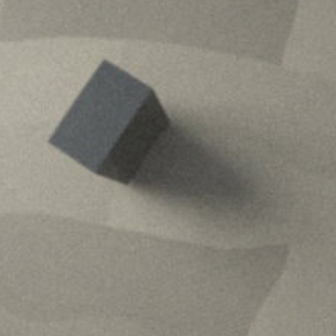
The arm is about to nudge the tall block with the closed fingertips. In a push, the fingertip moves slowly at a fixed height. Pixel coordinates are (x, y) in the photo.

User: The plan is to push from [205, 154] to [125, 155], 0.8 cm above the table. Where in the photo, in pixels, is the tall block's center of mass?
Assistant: [116, 129]

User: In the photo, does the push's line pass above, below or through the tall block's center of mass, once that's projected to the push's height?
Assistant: Below it

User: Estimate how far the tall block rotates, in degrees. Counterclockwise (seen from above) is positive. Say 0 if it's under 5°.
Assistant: -37
